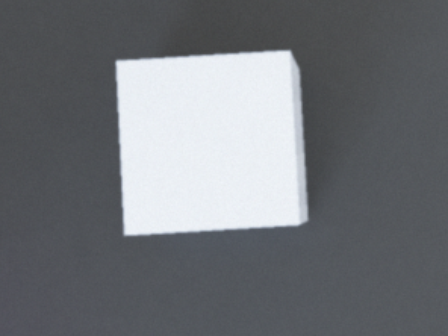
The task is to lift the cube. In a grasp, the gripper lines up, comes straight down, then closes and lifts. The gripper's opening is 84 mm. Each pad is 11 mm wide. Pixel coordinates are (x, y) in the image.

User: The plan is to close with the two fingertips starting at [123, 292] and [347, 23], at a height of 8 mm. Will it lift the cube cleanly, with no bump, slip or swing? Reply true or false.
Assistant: true
